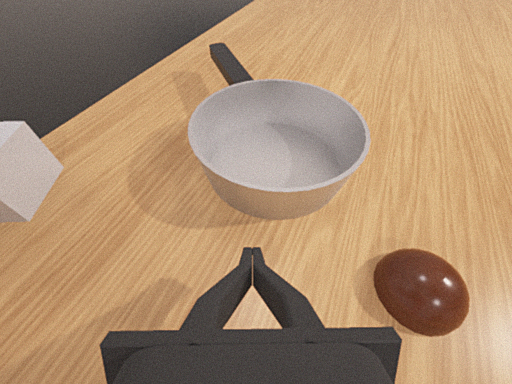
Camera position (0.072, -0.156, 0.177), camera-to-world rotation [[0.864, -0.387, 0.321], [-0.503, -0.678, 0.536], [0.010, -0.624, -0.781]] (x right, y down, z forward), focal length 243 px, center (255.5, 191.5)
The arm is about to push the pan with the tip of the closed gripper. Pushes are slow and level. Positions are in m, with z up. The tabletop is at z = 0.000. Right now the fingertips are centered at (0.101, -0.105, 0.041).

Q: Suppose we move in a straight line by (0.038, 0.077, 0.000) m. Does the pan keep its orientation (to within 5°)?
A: No.

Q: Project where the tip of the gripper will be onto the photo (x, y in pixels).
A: (245, 157)

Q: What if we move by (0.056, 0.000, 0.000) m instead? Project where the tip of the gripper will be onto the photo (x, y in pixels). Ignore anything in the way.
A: (325, 217)

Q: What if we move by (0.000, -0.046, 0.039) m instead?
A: (315, 317)
